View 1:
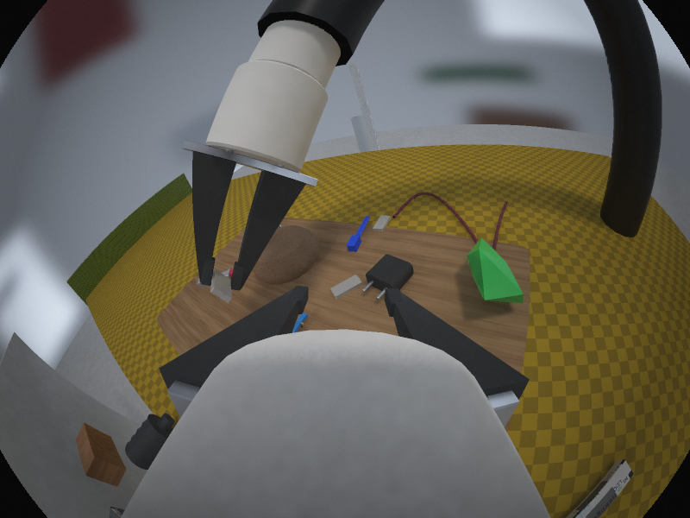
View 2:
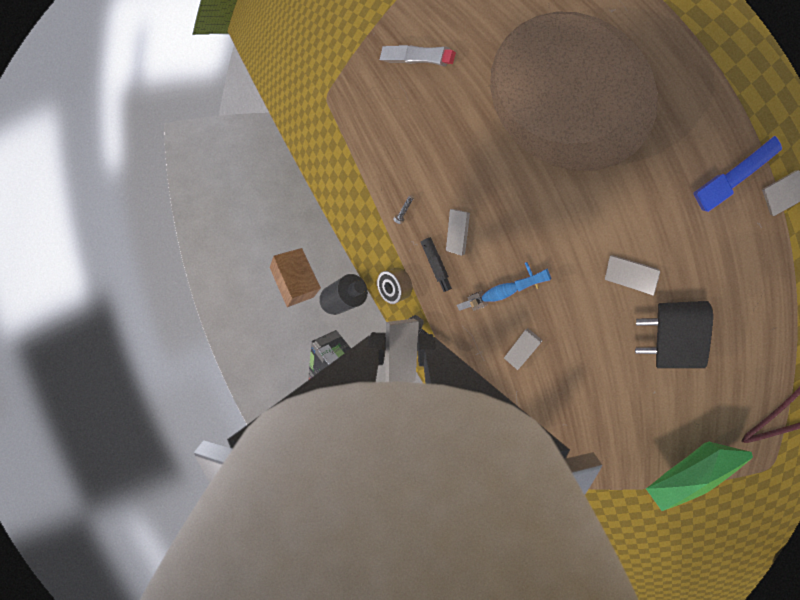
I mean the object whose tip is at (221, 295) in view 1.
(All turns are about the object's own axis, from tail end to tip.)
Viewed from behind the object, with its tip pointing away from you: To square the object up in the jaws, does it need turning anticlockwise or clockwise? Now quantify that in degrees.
26° clockwise
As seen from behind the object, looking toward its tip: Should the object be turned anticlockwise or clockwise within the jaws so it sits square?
Clockwise
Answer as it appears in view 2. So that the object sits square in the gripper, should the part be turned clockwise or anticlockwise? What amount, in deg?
26° clockwise
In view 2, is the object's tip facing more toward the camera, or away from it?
Away
